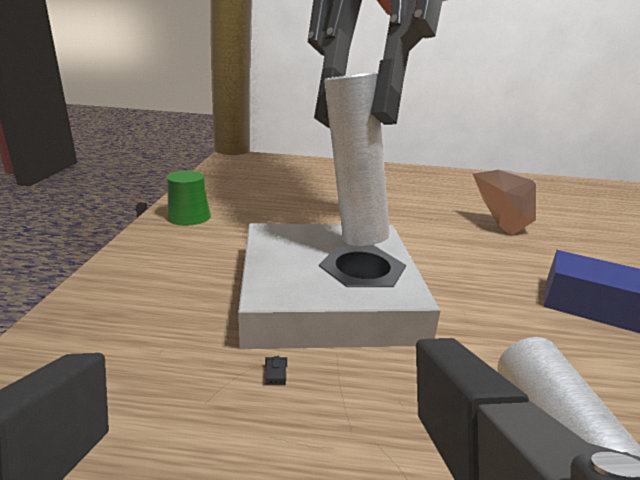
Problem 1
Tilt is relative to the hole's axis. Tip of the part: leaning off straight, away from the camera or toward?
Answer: Toward
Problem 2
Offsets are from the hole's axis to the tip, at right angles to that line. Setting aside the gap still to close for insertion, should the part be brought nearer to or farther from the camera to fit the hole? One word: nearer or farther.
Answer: nearer
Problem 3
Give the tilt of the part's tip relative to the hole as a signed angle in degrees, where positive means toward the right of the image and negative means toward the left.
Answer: +11°
